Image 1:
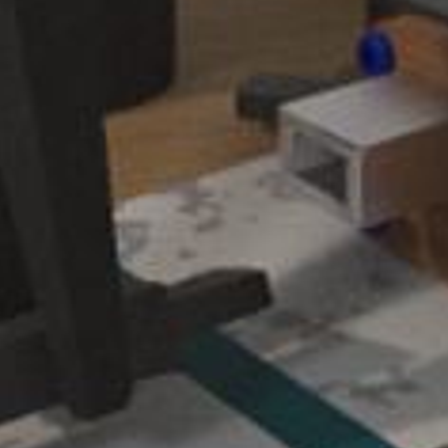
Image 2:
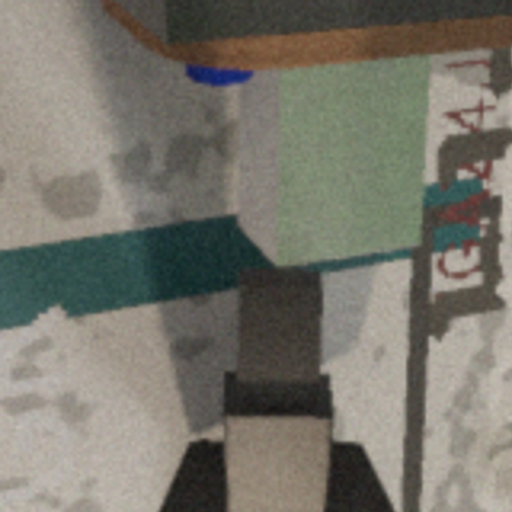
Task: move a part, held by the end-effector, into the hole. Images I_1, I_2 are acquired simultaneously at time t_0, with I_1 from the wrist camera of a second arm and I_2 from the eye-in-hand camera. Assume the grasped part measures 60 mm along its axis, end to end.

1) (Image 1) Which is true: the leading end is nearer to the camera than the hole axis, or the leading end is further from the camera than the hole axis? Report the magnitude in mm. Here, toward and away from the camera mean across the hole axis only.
6.3 mm further

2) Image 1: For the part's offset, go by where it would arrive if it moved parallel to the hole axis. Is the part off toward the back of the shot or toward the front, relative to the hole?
Toward the back

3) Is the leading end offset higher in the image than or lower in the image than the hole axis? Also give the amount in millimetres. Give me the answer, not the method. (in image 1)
10.3 mm lower

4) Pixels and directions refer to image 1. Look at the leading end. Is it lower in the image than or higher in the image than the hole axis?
lower

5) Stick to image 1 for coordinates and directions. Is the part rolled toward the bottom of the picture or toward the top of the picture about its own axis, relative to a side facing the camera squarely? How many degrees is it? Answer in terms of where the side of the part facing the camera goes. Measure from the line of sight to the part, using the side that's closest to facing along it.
13° down

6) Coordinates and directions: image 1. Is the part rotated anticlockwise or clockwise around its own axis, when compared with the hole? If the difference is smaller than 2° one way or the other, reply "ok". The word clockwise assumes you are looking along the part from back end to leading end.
anticlockwise

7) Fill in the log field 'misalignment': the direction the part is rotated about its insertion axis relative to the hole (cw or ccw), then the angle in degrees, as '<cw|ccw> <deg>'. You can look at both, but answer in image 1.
ccw 21
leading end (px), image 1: (248, 285)
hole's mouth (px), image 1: (316, 167)
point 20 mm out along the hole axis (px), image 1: (172, 213)
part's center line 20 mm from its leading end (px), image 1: (101, 338)
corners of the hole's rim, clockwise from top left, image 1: (288, 130), (345, 160), (344, 205), (287, 175)
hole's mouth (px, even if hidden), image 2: (327, 237)
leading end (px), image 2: (280, 277)
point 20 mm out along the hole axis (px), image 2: (321, 418)
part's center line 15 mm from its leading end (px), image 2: (277, 400)
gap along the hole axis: 9.8 mm
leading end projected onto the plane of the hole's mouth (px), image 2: (282, 193)
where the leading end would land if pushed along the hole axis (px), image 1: (315, 262)
